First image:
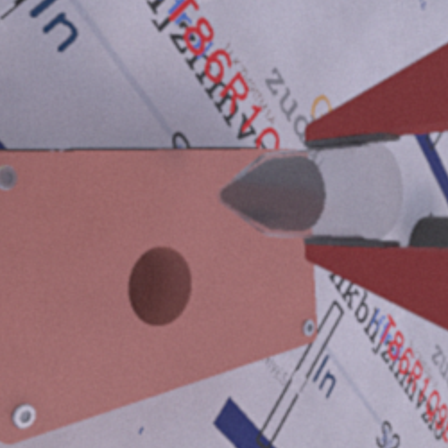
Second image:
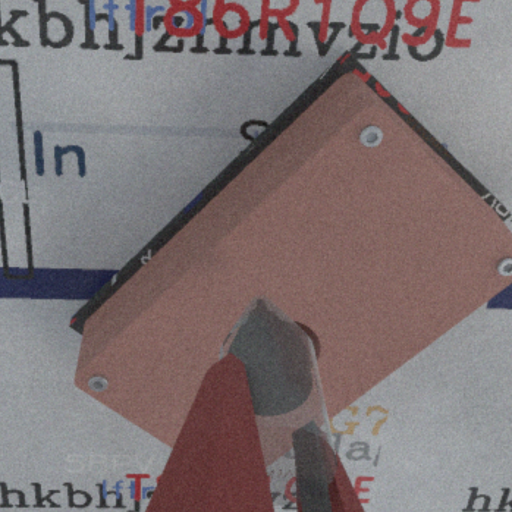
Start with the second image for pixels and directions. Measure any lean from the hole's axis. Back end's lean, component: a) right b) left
b
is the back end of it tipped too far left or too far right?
left
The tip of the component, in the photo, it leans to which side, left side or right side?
right
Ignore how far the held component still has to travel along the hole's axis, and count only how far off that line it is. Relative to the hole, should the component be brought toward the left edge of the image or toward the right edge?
It should be brought toward the right edge.
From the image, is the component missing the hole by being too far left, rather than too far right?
Yes
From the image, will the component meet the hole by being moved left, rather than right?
No
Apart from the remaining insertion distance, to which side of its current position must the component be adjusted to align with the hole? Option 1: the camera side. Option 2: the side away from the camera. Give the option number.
2
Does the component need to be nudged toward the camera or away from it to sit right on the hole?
Away from it
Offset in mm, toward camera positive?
25.1 mm
